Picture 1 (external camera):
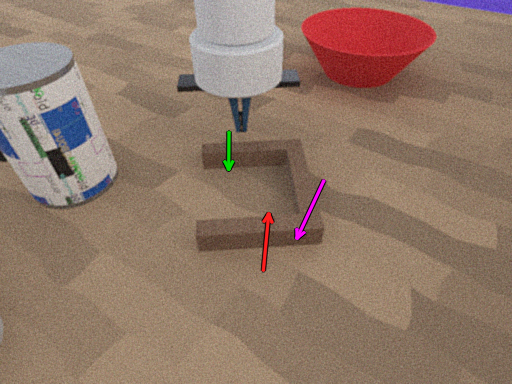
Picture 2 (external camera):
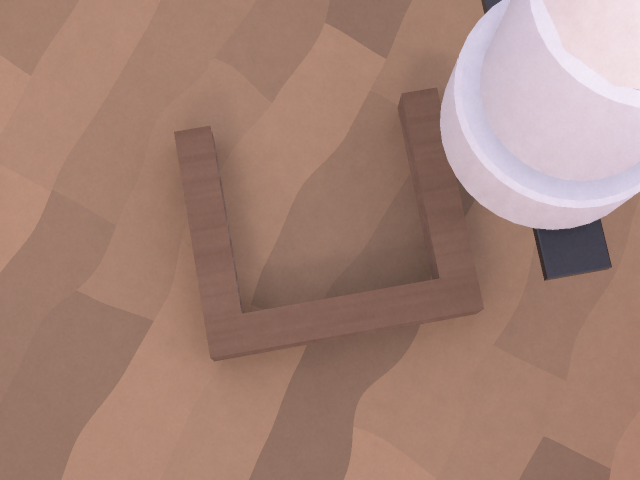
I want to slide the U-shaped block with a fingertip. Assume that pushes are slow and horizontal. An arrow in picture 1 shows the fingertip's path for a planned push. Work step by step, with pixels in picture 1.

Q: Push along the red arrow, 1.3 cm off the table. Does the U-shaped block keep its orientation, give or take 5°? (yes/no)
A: Center of mass: (269, 187)
Path: (263, 270) to (268, 213)
Looking along the push, its line passes 0.2 cm right of the center of mass.
That leaves almost no lever to turn it.
Answer: yes
